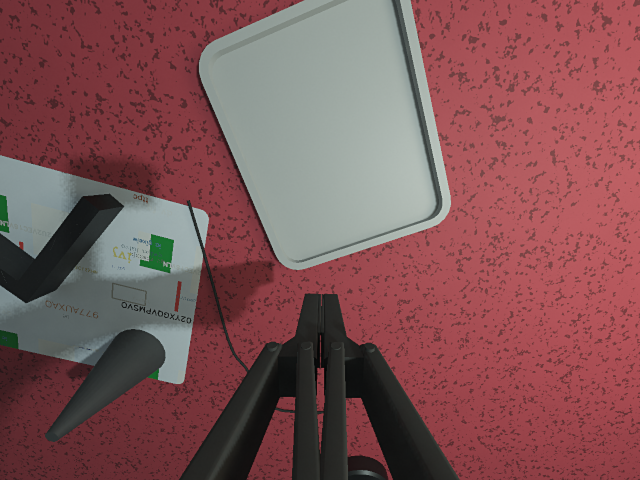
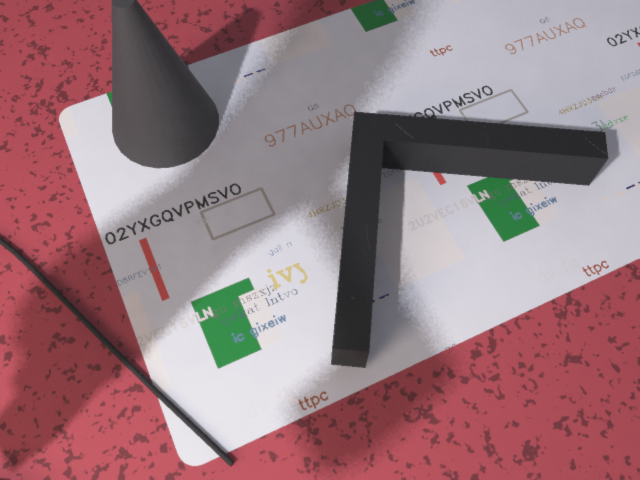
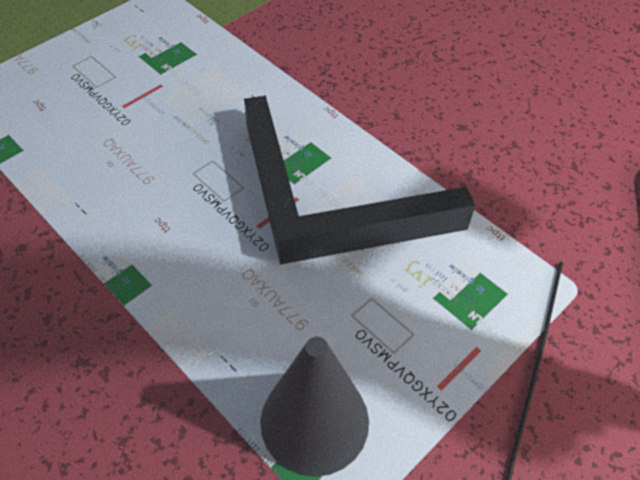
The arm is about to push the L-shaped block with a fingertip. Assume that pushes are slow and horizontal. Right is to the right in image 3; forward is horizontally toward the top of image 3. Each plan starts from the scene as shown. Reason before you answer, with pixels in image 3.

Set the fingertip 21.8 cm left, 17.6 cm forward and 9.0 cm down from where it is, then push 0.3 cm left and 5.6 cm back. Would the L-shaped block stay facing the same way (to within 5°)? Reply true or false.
Center of mass: (323, 196)
Path: (375, 190) to (375, 252)
Looking along the push, its line passes 3.8 cm left of the center of mass.
Pushing on the left turns it clockwise.
Answer: false

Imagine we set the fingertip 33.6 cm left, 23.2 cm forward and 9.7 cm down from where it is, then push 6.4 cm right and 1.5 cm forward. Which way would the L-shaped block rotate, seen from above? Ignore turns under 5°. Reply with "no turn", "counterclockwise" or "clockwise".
Center of mass: (323, 196)
Path: (224, 141) to (304, 129)
Looking along the push, its line passes 7.7 cm left of the center of mass.
Pushing on the left turns it clockwise.
Answer: clockwise

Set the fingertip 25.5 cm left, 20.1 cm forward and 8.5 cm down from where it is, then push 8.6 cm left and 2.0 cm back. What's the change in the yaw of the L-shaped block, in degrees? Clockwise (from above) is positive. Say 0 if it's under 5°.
Center of mass: (323, 196)
Path: (326, 161) to (210, 180)
Looking along the push, its line passes 2.9 cm right of the center of mass.
Pushing on the right turns it counterclockwise.
Answer: -25

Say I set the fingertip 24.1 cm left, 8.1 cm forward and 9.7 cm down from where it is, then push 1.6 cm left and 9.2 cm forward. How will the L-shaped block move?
Center of mass: (323, 196)
Path: (347, 306) to (323, 199)
The line of the push goes through the center of mass.
That leaves almost no lever to turn it.
Answer: It slides along with almost no turn.

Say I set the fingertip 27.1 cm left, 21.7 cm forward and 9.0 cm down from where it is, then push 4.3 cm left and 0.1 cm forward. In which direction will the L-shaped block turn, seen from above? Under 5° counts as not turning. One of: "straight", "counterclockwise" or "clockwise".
Center of mass: (323, 196)
Path: (305, 149) to (249, 147)
Looking along the push, its line passes 4.6 cm right of the center of mass.
Pushing on the right turns it counterclockwise.
Answer: counterclockwise
